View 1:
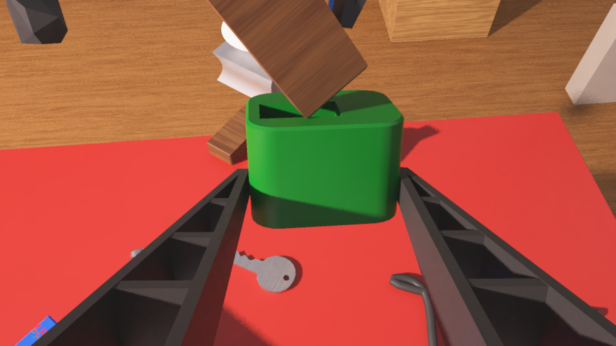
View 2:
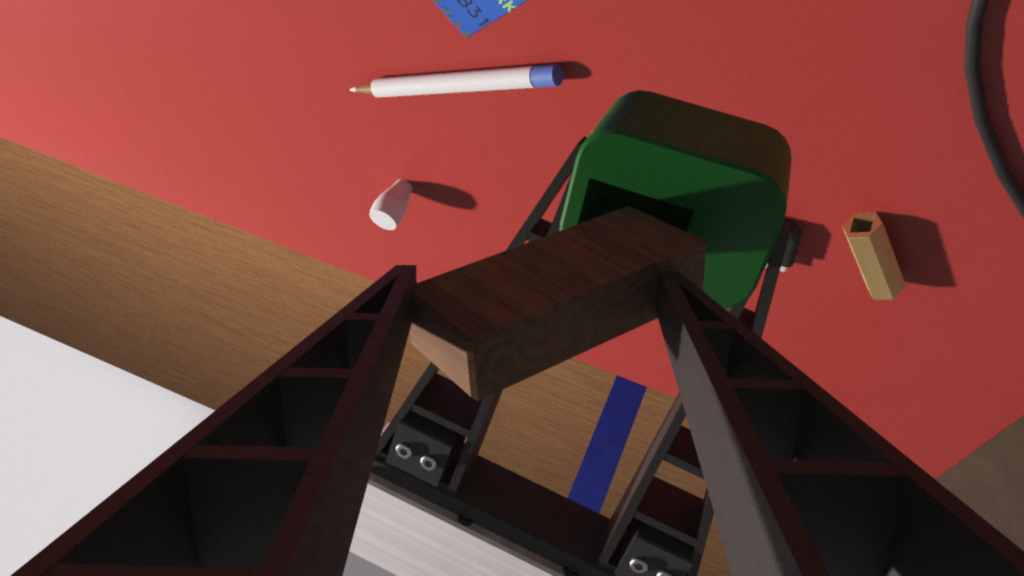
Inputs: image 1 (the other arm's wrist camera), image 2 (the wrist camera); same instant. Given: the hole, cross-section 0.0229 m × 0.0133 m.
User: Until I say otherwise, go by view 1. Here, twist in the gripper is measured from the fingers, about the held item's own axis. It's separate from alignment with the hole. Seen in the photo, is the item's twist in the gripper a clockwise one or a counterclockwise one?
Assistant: It's a counterclockwise twist.

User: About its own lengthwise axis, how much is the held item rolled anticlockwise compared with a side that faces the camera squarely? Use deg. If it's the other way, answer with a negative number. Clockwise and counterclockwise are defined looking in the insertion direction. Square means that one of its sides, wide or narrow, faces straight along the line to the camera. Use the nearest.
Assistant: 7

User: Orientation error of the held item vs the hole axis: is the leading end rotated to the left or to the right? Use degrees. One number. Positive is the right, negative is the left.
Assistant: 34

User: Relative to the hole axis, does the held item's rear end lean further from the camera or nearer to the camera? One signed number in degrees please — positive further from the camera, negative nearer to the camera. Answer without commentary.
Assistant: -16

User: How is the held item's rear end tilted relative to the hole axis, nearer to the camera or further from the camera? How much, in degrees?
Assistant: nearer, 16°

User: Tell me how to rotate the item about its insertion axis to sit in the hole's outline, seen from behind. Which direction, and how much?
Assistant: Clockwise, 13 degrees

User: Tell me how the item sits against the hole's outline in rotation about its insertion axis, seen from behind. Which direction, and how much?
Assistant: Counterclockwise, 13 degrees

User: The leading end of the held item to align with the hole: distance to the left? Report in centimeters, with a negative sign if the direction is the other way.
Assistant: 0.89

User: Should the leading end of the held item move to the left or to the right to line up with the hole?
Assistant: left
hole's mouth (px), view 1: x=299, y=109
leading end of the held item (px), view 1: x=330, y=87
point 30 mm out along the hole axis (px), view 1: x=297, y=0
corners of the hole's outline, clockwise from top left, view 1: x=259, y=104, x=334, y=101, x=342, y=115, x=259, y=118
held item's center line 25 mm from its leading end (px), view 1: x=277, y=17
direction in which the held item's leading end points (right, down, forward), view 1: [0.56, 0.62, 0.55]
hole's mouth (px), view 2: x=632, y=221
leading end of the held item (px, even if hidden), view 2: x=667, y=249
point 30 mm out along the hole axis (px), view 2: x=601, y=285
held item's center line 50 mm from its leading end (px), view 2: x=462, y=333
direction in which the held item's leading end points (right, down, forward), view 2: [0.82, -0.32, 0.48]
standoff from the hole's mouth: 0.64 cm
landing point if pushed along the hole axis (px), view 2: x=672, y=236
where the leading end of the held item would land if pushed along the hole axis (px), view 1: x=329, y=109
